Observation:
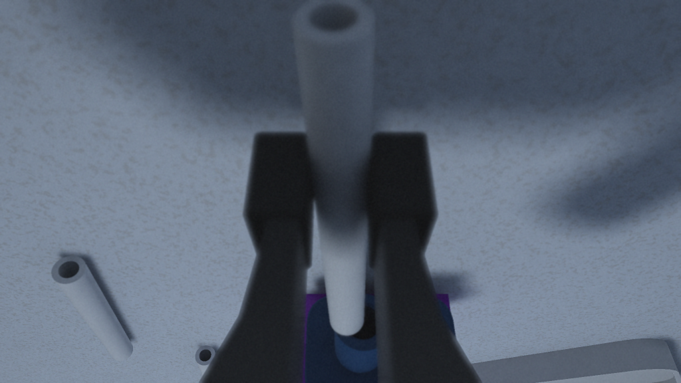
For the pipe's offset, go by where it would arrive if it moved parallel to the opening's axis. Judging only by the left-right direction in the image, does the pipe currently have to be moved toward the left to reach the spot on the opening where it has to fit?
No

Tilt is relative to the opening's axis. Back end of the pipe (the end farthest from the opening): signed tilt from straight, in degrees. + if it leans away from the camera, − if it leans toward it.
2°

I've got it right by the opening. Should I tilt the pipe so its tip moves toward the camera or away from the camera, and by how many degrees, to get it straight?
Tip away from the camera, 2°

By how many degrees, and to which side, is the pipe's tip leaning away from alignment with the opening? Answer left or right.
2 degrees, right

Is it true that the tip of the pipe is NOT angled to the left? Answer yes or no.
yes
